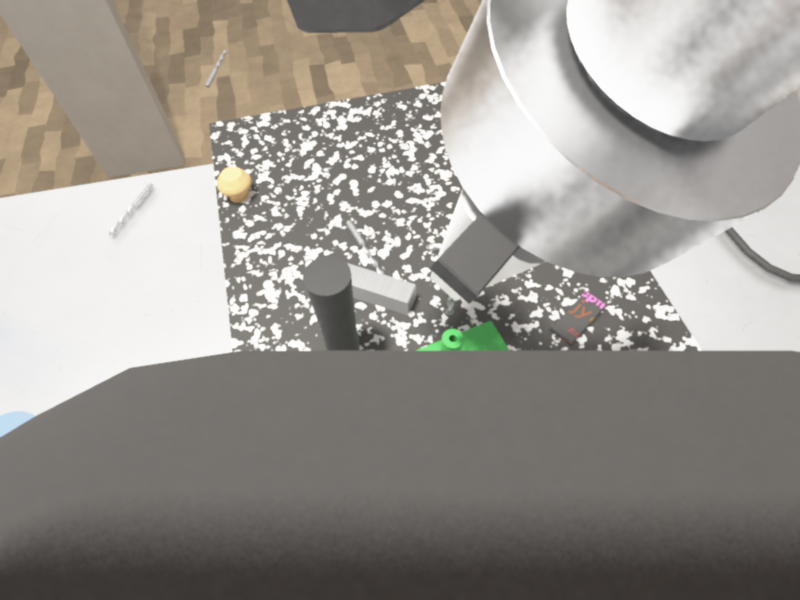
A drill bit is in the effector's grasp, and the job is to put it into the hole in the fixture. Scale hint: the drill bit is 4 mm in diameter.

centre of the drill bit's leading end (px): (448, 313)
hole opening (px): (452, 338)
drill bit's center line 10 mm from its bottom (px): (450, 301)
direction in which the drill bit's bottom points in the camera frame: [0.01, 0.54, 0.84]
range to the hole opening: 26.3 cm
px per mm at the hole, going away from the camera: 1.7
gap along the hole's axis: 26 mm
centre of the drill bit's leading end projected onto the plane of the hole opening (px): (445, 339)

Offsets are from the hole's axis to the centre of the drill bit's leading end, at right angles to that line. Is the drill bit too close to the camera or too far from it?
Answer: Too close

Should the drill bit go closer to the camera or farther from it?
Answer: Farther

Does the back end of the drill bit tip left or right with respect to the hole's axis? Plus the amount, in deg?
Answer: 0 degrees

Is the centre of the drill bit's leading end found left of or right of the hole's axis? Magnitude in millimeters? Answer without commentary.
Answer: left, 4 mm

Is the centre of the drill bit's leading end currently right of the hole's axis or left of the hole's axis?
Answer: left
